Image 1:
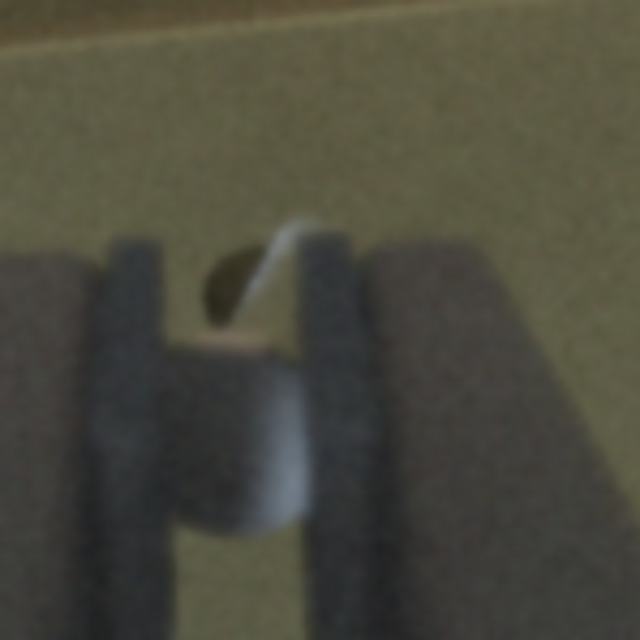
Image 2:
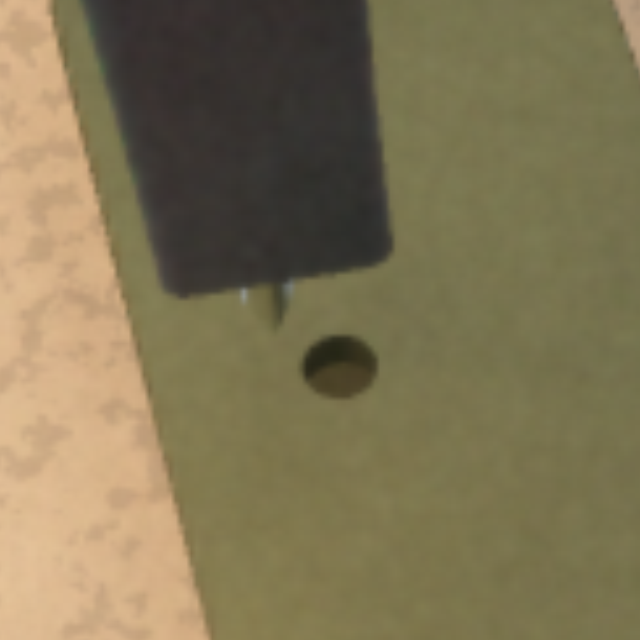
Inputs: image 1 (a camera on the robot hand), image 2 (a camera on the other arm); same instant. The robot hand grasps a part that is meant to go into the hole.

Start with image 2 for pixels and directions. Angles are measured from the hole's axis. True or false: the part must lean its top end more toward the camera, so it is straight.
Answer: False

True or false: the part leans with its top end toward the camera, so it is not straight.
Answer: True

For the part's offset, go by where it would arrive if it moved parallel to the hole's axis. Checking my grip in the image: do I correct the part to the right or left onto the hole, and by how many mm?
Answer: Right, 5 mm

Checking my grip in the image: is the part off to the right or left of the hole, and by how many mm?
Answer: Left, 5 mm

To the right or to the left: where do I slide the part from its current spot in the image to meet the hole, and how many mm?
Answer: To the right, 5 mm

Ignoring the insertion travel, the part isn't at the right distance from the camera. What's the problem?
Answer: It's too far from the camera.

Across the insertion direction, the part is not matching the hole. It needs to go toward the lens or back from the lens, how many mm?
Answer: Toward the lens, 3 mm.
